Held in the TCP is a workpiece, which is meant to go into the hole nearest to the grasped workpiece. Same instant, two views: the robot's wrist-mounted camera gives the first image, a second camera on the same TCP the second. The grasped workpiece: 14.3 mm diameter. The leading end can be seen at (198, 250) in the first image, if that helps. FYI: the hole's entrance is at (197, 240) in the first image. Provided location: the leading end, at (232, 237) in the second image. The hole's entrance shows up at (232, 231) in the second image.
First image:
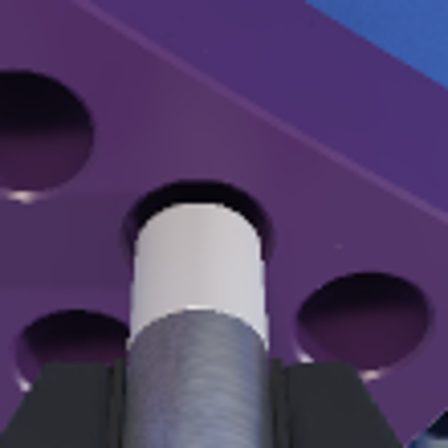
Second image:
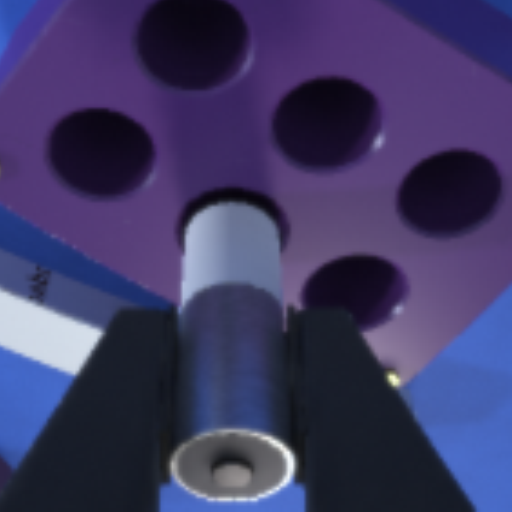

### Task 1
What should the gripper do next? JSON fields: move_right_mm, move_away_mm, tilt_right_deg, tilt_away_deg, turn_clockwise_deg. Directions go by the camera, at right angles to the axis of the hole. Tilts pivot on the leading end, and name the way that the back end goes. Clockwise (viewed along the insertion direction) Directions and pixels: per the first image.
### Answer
{"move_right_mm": -0.1, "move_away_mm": -0.2, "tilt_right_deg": 0, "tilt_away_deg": 0, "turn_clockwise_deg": 0}
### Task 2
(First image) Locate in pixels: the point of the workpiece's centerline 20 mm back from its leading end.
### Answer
(198, 355)
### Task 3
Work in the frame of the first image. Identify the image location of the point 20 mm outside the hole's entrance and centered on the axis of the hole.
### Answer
(197, 344)
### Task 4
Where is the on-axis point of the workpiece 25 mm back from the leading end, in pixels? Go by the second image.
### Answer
(232, 338)
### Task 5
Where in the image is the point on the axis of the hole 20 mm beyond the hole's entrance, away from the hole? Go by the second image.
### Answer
(232, 308)
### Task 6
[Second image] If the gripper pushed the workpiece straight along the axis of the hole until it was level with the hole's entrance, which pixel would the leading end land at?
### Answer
(232, 230)
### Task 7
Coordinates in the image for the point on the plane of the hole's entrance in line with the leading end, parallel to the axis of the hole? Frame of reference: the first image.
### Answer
(198, 241)
